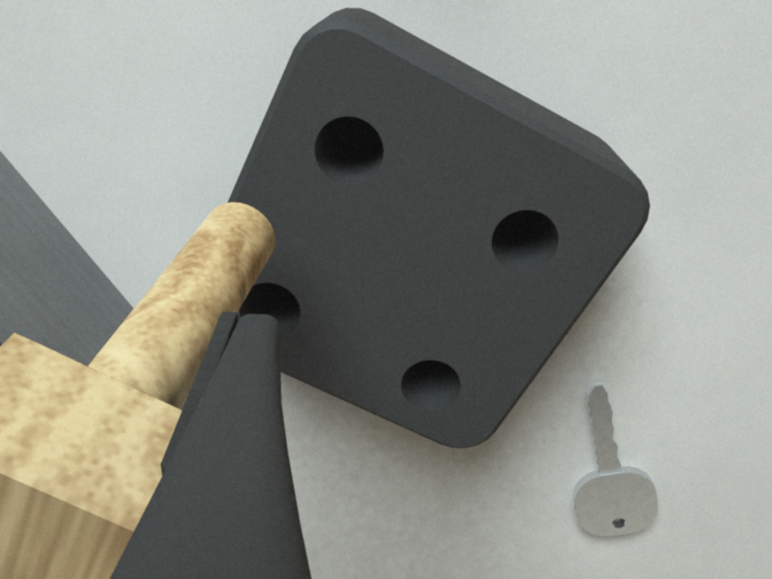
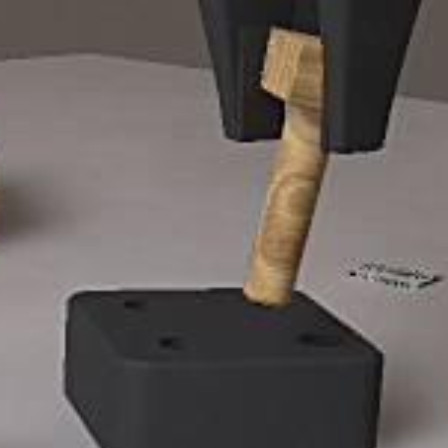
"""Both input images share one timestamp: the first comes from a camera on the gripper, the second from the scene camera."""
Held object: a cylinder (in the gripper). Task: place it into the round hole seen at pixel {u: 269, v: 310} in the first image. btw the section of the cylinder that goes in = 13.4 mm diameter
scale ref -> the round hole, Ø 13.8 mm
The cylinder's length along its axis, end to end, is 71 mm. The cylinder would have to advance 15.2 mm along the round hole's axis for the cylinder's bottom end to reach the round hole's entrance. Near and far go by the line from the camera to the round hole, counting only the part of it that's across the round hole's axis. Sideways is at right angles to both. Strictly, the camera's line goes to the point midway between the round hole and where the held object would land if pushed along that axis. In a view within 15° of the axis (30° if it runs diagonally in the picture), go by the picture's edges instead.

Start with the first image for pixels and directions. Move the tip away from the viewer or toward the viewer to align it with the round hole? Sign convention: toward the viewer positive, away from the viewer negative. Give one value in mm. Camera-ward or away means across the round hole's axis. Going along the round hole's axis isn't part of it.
-21.6
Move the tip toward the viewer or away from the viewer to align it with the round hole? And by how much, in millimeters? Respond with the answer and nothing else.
21.6 mm away
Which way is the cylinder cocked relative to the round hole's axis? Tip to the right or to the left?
right
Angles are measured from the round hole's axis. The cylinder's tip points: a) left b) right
b
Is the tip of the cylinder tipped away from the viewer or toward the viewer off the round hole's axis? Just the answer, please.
toward
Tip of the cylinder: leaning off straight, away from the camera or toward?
Toward
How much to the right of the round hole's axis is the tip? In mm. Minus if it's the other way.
-12.1
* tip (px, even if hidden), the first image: (243, 231)
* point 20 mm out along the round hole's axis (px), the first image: (249, 357)
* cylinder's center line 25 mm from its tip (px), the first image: (190, 306)
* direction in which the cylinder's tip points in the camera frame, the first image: [0.17, -0.55, 0.82]
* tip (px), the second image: (265, 300)
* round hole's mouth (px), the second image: (322, 340)
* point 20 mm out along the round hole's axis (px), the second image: (328, 271)
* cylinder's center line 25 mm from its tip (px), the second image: (288, 211)
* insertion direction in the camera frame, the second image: [-0.05, 0.97, 0.26]
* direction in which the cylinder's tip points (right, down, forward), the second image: [-0.23, 0.94, 0.25]
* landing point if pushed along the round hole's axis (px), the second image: (261, 353)
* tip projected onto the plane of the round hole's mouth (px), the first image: (260, 204)
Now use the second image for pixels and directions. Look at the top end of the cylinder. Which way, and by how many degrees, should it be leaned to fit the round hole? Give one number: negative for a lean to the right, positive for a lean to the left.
+10.3°
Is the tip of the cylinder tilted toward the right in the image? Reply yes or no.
no
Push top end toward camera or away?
toward
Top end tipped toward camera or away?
away
